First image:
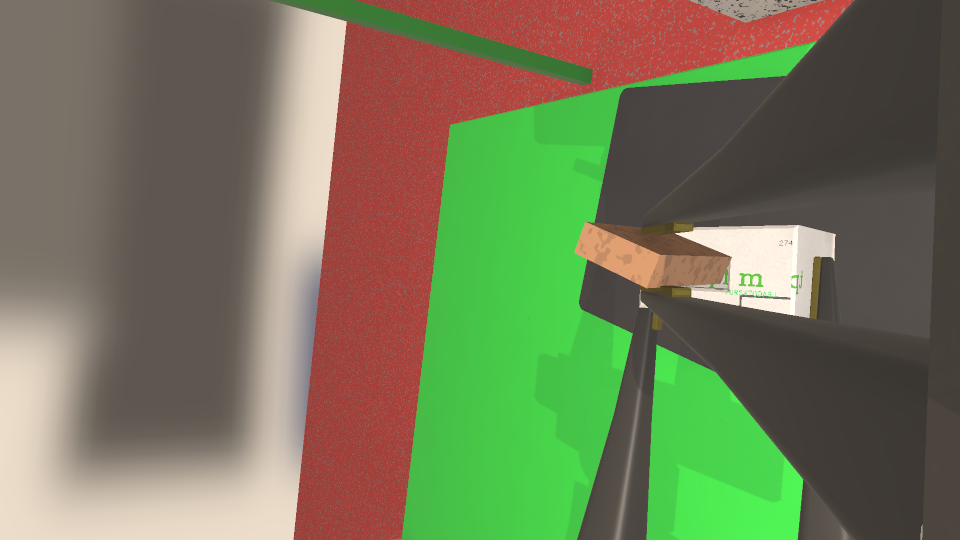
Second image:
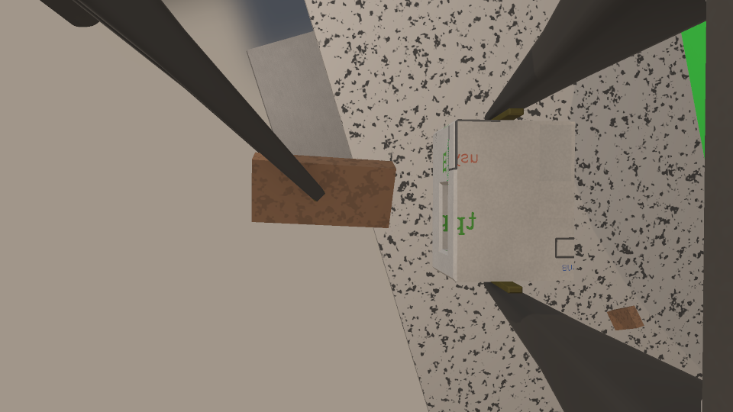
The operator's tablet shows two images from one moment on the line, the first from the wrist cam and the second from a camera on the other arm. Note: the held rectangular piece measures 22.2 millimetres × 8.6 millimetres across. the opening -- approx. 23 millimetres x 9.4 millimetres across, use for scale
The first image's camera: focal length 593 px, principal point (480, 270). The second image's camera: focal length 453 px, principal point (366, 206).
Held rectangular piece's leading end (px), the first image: (692, 256)
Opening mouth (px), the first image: (692, 273)
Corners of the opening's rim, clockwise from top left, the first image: (662, 259), (727, 260), (726, 289), (660, 285)
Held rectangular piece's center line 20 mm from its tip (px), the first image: (663, 255)
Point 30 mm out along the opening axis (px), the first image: (647, 271)
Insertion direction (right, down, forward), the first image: [0.71, 0.03, 0.71]
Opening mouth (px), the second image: (443, 217)
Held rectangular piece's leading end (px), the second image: (390, 194)
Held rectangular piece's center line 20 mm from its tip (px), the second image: (334, 191)
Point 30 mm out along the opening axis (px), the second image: (357, 217)
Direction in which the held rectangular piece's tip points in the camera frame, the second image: [0.99, 0.05, 0.13]
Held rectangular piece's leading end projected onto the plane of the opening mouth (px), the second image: (439, 194)
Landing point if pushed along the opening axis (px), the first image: (716, 258)
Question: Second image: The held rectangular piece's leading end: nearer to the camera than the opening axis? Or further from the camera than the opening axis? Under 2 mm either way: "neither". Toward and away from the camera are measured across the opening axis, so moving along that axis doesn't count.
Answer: Further
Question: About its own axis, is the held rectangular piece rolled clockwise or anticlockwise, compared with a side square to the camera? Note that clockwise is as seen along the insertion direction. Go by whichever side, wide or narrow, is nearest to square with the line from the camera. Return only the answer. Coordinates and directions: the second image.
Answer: Clockwise
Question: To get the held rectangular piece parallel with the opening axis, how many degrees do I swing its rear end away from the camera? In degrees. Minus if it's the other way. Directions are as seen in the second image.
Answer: 2
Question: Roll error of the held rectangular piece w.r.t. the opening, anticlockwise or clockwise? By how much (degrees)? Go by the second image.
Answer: 22° clockwise
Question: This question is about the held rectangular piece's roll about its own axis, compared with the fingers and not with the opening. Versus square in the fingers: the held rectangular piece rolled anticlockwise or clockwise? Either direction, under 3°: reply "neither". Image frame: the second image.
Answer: Clockwise
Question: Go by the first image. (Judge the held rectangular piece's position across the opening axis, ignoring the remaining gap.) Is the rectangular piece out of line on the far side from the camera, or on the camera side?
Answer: On the camera side, 7.7 mm.
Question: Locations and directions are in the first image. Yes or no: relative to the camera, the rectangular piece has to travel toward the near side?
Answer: No
